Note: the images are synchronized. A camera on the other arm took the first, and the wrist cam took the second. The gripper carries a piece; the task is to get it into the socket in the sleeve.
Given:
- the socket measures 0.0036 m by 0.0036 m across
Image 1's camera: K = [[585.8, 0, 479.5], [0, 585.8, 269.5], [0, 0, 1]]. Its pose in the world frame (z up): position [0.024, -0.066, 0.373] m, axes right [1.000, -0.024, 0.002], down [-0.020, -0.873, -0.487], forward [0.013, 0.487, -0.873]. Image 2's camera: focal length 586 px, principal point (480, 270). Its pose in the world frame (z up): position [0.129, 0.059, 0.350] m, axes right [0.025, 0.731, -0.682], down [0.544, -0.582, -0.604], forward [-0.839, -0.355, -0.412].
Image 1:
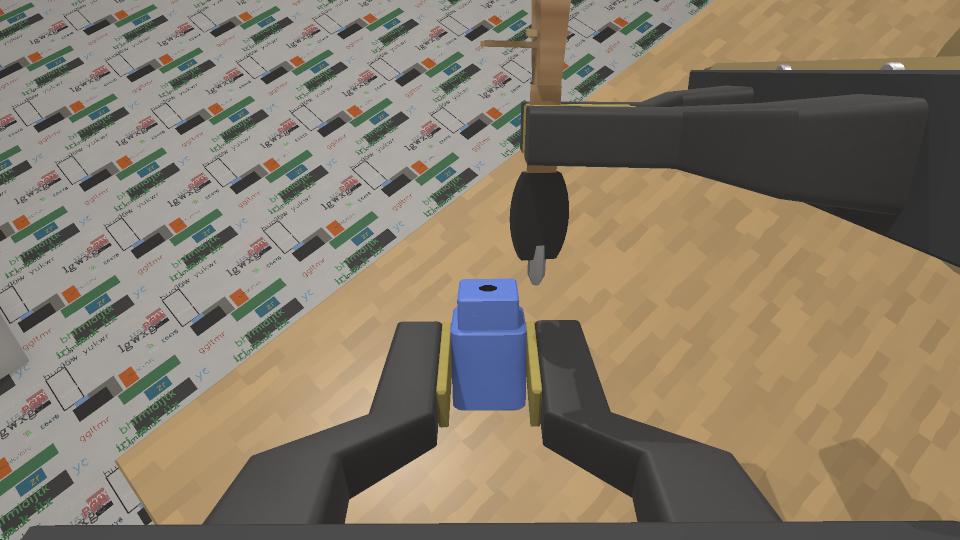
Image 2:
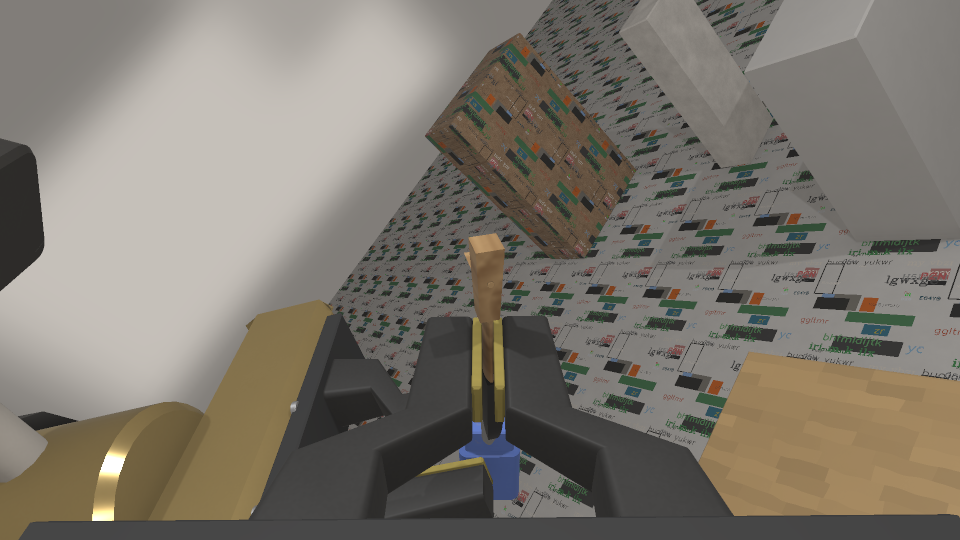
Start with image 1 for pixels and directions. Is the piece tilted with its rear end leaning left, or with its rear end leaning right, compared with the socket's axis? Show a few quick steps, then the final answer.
Tip at (535, 284)
50 mm back along its center line: (550, 15)
If it were straight, that would be at (540, 15)
The difference has a component of 9.9 px right
At about 5.76 px/mm, that's 9.9 / 5.76 = 1.7 mm
Its rear end leans asin(1.7 / 50) = 2° that way, so its tip points left
Answer: right
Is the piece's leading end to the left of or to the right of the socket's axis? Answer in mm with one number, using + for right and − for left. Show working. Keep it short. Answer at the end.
Tip at (535, 284), socket at (488, 288)
Gap along the axis ≈ 0.8 mm
Pushed straight in, it lands at (535, 287)
Its miss has a component of 47.5 px right
Scale that way ≈ 4.95 px/mm
Offset = 47.5 / 4.95 = 9.6 mm
Answer: +9.6
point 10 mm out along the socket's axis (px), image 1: (487, 240)
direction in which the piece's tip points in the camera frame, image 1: [-0.02, 0.95, 0.32]
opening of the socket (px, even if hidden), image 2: (488, 413)
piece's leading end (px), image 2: (489, 442)
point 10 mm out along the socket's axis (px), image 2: (488, 384)
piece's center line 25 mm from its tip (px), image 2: (487, 364)
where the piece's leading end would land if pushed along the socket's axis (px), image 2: (489, 444)
